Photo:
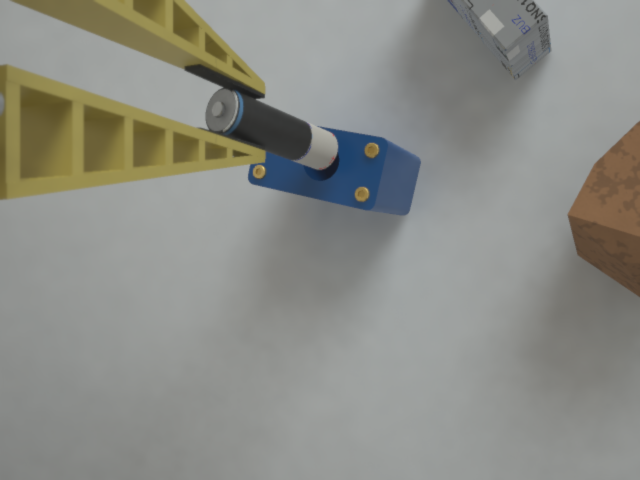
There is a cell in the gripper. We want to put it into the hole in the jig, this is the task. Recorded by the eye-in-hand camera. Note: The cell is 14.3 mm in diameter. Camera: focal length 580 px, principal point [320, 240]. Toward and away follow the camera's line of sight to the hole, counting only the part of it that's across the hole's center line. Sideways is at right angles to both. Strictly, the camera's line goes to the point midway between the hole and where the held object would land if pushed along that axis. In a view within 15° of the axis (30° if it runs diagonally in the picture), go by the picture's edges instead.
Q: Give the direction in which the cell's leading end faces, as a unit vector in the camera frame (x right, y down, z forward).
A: [0.62, 0.12, 0.78]
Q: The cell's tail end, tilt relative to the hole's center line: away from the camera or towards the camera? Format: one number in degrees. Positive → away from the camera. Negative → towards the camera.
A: +17
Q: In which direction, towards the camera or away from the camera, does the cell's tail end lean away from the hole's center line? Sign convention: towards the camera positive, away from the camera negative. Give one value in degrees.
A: -17
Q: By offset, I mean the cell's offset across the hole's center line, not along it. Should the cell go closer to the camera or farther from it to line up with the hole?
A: Farther
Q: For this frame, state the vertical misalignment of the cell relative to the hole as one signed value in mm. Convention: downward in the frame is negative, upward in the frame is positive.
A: +3.9 mm
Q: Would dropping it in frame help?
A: Yes
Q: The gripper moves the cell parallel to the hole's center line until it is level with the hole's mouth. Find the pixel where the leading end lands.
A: [331, 153]
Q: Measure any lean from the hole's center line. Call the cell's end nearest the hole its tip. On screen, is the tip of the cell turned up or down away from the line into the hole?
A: down
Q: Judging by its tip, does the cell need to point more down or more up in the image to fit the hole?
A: up
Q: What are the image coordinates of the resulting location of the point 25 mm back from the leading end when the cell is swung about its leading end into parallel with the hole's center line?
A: [292, 139]
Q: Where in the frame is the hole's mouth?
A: [321, 161]
